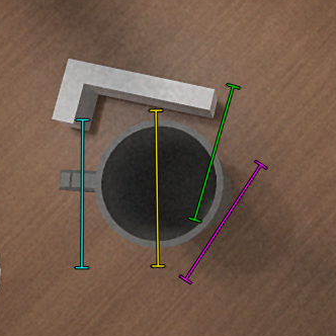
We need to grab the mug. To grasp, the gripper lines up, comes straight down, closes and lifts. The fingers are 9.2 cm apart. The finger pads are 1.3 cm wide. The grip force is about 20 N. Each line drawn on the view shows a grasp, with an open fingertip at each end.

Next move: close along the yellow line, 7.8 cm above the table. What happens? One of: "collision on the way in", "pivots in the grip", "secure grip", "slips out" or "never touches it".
secure grip
